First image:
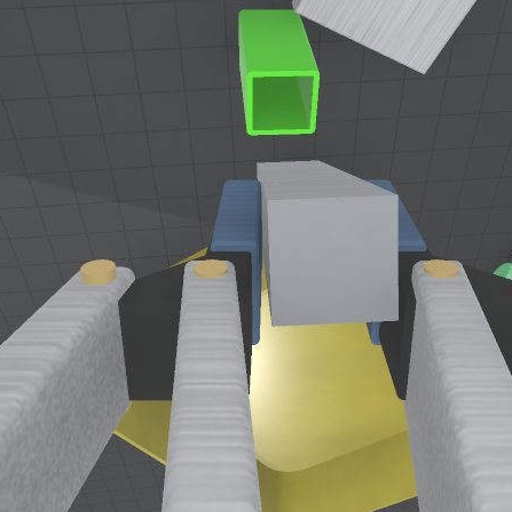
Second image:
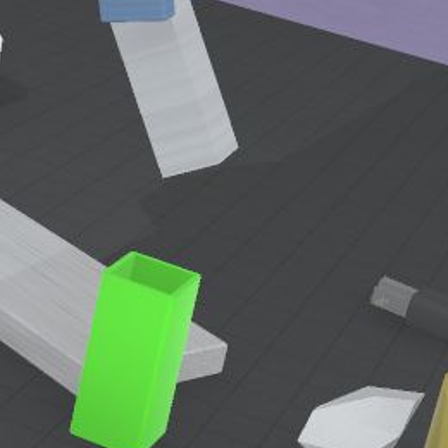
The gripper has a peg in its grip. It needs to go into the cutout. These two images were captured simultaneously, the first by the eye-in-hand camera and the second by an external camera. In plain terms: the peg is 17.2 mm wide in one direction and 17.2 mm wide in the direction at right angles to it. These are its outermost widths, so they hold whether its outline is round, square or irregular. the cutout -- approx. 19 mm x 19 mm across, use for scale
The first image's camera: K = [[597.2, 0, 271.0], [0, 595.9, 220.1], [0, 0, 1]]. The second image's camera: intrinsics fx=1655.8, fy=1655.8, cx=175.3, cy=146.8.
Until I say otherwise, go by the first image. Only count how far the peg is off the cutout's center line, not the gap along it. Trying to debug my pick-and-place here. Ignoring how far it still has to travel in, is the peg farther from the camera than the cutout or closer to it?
Farther
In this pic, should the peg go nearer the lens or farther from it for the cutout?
Nearer
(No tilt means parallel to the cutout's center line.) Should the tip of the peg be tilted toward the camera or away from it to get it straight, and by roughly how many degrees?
Toward the camera, 31°
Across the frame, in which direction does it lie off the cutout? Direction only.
left
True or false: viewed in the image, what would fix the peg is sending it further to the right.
True
